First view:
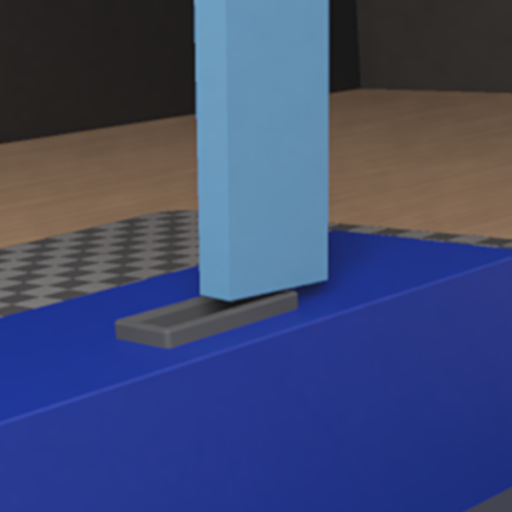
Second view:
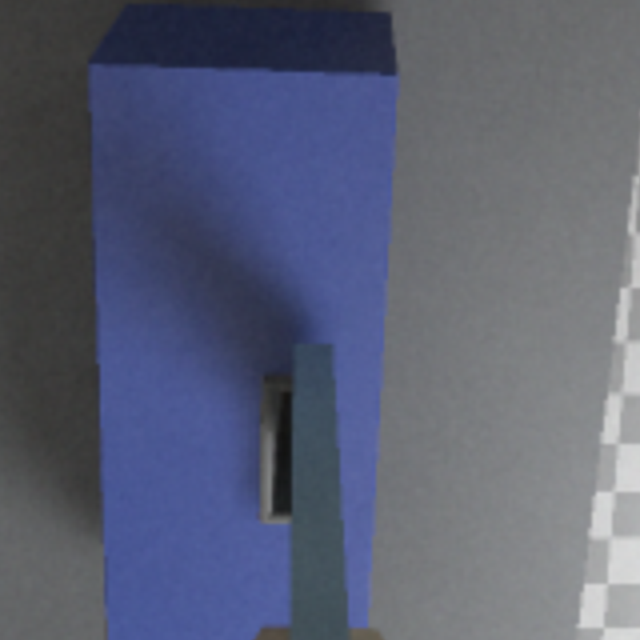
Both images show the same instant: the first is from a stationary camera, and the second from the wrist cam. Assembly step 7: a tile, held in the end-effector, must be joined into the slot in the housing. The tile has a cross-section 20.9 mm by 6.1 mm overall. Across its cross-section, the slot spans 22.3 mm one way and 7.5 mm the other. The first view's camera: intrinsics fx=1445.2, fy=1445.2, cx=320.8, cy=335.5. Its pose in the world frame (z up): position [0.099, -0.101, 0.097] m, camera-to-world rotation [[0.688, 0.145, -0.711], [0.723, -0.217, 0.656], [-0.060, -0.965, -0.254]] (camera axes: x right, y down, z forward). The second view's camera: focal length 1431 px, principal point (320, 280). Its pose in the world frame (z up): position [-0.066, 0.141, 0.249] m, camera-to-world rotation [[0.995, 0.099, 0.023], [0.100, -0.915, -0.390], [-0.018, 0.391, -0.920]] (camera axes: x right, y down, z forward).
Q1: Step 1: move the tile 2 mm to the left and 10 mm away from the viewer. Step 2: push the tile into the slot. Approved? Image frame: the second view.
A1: Not yet. Tilt the tile's rear end 3 degrees away from the viewer, pivoting on its tip. Then make that move, and slide it straight in.
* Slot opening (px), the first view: (208, 305)
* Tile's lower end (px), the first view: (265, 288)
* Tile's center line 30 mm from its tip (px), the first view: (264, 83)
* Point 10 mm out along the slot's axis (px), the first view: (202, 237)
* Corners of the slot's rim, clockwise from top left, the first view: (132, 319), (244, 287), (280, 292), (167, 325)
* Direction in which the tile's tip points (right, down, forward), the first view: [0.00, 0.97, 0.23]
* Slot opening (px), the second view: (296, 455)
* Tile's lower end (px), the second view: (312, 405)
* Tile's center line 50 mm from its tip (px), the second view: (315, 574)
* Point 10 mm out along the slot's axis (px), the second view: (293, 488)
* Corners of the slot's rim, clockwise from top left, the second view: (274, 392), (321, 394), (317, 516), (271, 514)
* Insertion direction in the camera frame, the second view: [0.02, -0.39, 0.92]
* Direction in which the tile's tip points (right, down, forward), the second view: [-0.01, -0.34, 0.94]
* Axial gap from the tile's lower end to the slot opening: 1 mm
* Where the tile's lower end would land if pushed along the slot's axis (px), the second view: (312, 402)
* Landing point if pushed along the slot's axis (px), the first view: (266, 293)

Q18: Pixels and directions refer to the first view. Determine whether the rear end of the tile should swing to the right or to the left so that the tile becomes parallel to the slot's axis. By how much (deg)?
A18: Left, 4 degrees

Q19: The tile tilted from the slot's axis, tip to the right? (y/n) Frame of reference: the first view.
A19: No
